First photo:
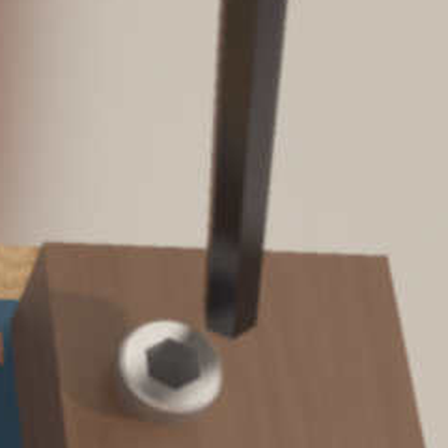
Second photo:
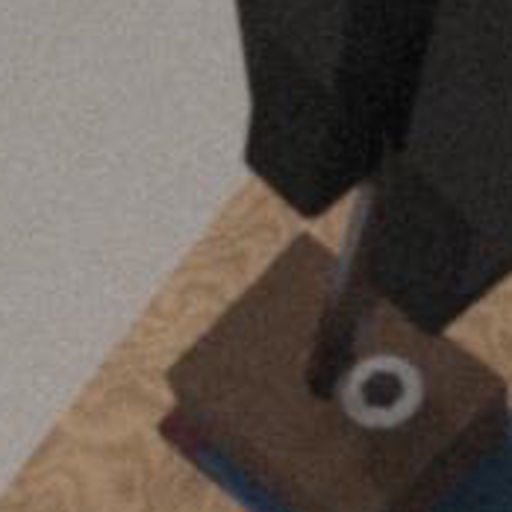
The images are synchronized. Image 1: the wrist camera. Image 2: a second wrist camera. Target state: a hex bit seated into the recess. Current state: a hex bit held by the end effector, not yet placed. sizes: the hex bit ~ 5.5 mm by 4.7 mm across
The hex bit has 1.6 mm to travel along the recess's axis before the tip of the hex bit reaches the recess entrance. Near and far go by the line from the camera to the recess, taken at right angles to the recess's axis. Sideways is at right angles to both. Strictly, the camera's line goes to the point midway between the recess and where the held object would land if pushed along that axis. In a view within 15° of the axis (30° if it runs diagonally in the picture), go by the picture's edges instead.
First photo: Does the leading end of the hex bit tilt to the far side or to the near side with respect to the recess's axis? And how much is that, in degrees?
Far side, 8.2°
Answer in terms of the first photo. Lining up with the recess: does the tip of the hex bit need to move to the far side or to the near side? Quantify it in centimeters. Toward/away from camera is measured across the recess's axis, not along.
Near side, 0.7 cm
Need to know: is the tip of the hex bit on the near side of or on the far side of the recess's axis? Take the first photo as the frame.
Far side
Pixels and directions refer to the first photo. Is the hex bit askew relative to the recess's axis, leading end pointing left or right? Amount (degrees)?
Right, 13.7°
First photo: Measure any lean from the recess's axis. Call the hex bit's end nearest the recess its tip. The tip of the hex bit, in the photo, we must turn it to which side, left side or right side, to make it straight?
left
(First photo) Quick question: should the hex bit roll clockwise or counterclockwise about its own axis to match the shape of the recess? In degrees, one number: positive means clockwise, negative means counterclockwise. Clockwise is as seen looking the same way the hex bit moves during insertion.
-2.7
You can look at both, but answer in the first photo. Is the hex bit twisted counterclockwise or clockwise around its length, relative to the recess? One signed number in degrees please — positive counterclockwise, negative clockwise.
-2.7
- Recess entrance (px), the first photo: (172,363)
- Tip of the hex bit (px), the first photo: (229,317)
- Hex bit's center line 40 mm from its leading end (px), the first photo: (250,41)
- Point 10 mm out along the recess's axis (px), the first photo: (204,305)
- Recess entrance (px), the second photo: (382,389)
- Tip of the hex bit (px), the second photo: (324,382)
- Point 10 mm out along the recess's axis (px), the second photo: (376,351)
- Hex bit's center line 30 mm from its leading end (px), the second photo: (351,303)
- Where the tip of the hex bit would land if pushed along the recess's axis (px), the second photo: (326,388)
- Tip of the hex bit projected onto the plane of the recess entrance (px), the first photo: (224,326)
